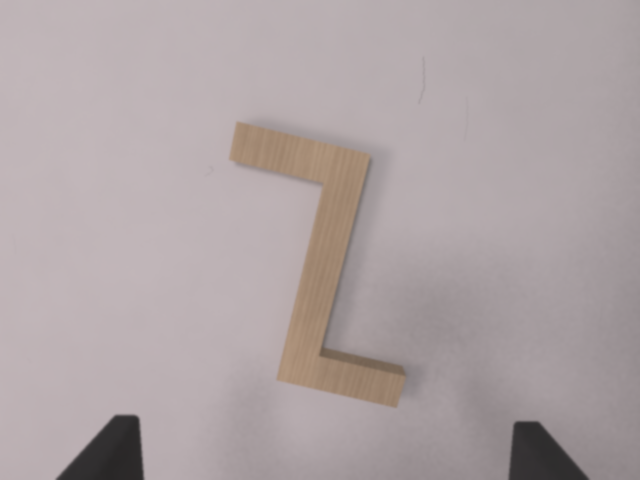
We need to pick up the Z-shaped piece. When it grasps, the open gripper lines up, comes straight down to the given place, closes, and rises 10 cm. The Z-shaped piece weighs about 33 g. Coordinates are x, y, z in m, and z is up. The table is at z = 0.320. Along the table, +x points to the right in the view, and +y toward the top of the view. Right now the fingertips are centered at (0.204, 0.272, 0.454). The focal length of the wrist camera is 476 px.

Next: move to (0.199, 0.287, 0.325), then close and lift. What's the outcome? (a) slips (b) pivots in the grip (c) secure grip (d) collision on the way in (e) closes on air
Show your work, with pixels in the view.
Open fingertips: (223, 273) and (413, 274)
Their height above the table: 0.005 m
Way in: clear.
The fingers overlap it by 0.007 m from their tips.
Width at the pads: 0.023 m
Once gripped, the pads press on it head-on.
Weight: about 33 g
Center of mass: (321, 269), 0.003 m horizontally from the middle of where it's gripped
The pads can hold that.
Answer: c

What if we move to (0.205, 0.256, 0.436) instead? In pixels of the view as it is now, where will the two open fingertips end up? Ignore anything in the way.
(168, 459) and (487, 465)
